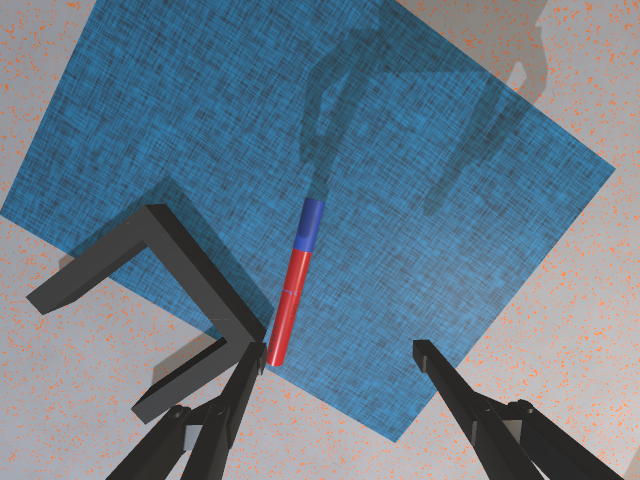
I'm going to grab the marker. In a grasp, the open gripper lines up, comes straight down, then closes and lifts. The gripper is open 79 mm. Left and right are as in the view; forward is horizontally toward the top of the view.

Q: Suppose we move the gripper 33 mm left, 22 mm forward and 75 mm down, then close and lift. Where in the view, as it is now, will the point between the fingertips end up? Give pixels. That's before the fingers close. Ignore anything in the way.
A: [292, 271]

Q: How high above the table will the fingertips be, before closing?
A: 6 mm

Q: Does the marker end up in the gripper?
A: Yes.
